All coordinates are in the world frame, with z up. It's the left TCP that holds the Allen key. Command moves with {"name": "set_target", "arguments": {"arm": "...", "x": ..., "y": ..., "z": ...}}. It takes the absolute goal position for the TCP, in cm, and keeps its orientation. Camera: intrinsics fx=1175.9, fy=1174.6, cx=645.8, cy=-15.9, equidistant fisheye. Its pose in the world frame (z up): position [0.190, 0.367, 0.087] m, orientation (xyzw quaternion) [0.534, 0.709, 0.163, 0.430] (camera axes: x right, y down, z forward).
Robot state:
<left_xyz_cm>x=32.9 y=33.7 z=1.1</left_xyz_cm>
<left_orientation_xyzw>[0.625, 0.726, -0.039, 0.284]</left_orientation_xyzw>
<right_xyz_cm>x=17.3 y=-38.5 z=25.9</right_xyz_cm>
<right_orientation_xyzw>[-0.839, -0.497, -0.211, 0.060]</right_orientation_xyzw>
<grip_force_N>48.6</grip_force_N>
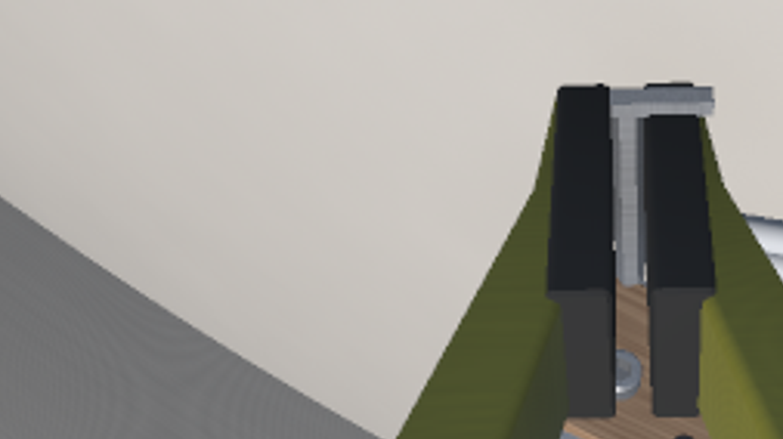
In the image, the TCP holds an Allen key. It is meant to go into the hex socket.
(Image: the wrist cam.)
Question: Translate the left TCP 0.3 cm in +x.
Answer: {"name": "set_target", "arguments": {"arm": "left", "x": 33.2, "y": 33.7, "z": 1.1}}
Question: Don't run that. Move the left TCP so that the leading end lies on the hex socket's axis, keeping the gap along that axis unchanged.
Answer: {"name": "set_target", "arguments": {"arm": "left", "x": 32.9, "y": 33.7, "z": 1.1}}
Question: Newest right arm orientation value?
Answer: [-0.839, -0.497, -0.211, 0.060]
